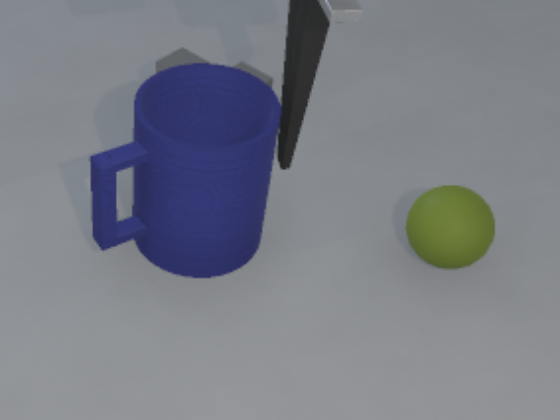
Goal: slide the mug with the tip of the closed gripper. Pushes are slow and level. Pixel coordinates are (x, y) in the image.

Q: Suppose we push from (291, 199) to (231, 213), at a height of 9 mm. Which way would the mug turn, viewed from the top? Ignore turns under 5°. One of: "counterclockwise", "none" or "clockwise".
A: none

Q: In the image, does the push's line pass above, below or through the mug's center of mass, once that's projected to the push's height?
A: Through it

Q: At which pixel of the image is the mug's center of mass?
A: (191, 183)
